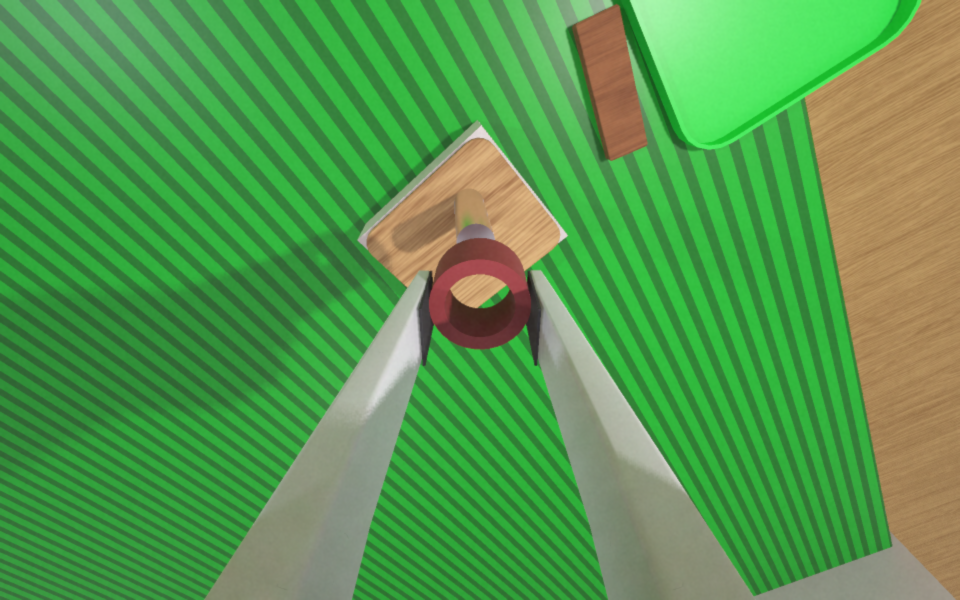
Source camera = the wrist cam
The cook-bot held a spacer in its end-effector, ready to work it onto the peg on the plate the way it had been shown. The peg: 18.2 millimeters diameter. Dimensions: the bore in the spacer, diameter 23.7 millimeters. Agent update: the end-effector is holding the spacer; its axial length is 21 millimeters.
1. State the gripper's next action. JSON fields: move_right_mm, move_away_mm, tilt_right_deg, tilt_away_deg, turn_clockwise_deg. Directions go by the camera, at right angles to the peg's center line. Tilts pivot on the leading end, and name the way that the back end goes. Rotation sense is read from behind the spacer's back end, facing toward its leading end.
{"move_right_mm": 1.0, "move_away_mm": 1.3, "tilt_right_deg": 4, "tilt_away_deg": 2, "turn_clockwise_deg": 0}
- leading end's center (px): (479, 280)
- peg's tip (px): (475, 242)
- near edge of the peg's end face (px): (472, 223)
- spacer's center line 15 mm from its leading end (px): (480, 298)
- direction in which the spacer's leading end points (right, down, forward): [0.00, -0.46, 0.89]
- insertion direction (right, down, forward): [-0.07, -0.48, 0.88]
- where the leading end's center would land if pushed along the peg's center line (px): (473, 240)
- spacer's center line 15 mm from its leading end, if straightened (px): (483, 299)
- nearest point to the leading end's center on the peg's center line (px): (483, 283)
